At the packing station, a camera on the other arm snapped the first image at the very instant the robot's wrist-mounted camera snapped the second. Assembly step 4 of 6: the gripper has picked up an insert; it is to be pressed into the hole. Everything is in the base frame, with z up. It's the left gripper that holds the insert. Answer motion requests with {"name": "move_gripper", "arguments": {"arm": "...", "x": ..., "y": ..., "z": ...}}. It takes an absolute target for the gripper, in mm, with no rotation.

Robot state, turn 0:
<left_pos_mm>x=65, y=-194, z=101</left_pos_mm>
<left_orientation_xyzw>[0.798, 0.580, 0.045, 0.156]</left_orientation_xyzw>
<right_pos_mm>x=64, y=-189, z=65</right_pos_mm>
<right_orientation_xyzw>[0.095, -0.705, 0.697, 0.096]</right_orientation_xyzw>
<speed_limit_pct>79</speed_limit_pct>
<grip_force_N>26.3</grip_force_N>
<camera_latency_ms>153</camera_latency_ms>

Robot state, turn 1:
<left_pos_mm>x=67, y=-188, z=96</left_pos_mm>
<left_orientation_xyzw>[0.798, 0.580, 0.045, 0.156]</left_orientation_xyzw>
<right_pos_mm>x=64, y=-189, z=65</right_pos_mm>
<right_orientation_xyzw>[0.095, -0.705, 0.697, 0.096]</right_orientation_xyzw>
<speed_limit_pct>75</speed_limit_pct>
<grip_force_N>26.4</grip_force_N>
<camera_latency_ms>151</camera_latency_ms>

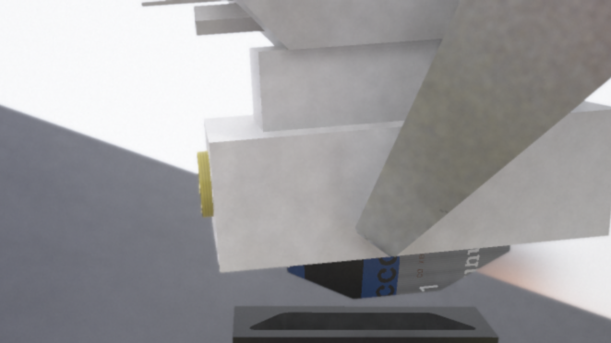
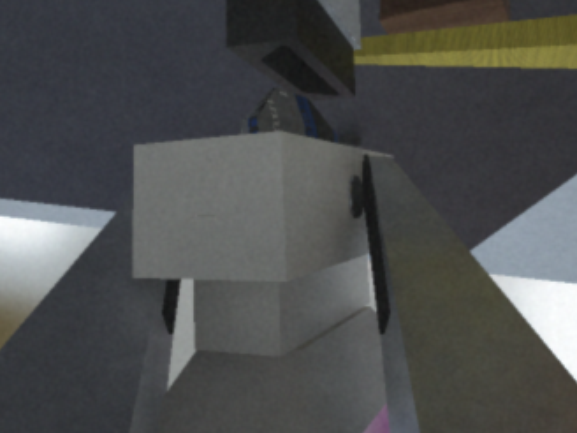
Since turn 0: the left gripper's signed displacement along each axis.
x=2, y=6, z=-5
